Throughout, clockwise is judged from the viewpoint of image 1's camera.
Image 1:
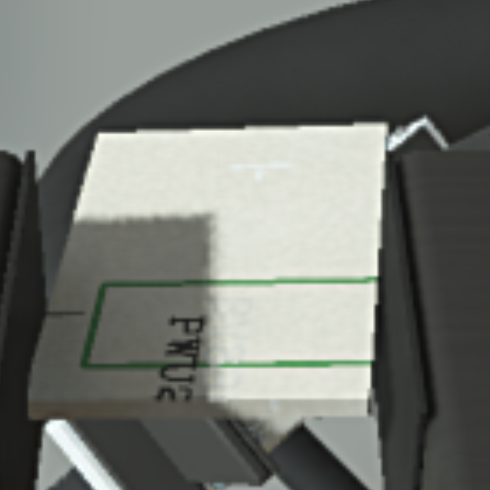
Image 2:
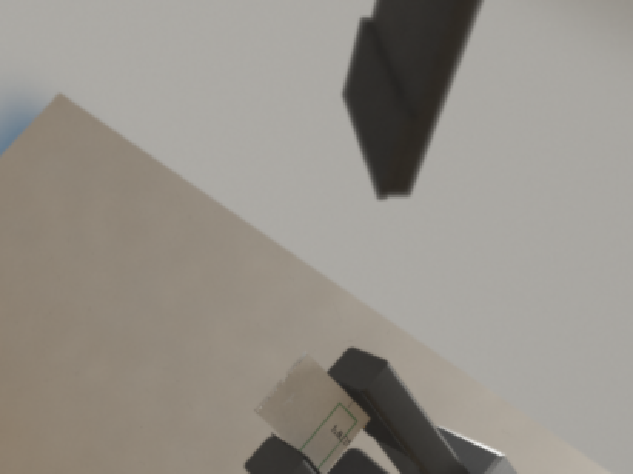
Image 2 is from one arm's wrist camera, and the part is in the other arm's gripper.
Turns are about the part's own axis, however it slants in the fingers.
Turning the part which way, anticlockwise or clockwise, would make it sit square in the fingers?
Clockwise
